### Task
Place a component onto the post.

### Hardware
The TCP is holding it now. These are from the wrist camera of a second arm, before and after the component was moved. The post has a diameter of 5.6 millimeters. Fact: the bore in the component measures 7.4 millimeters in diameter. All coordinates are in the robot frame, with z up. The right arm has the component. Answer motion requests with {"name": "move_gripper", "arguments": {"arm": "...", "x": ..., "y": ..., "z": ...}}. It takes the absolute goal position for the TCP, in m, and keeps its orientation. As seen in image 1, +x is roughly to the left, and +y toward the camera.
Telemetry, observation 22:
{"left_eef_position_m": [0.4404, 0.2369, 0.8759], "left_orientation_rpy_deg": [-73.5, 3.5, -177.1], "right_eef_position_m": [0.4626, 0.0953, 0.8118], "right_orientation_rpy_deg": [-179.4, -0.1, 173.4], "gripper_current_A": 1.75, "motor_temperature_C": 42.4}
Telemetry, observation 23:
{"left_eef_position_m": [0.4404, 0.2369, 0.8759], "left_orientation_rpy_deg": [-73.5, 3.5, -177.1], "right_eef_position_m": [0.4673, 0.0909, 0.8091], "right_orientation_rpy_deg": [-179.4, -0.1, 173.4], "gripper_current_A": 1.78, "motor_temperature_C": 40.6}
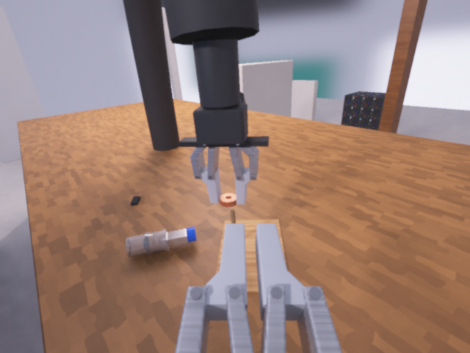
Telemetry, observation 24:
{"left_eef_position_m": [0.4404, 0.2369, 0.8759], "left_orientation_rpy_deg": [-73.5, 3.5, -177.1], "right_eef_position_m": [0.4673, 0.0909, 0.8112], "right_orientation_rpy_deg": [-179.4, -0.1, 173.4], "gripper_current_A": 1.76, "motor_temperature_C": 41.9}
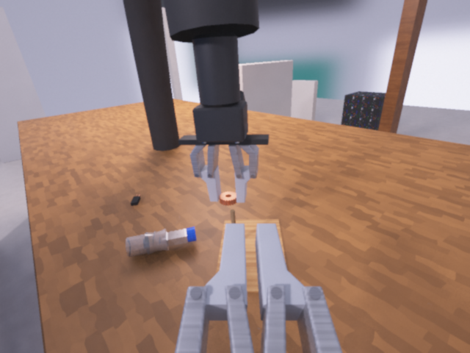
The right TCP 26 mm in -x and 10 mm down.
{"name": "move_gripper", "arguments": {"arm": "right", "x": 0.4413, "y": 0.0909, "z": 0.8012}}
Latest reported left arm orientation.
[-73.5, 3.5, -177.1]
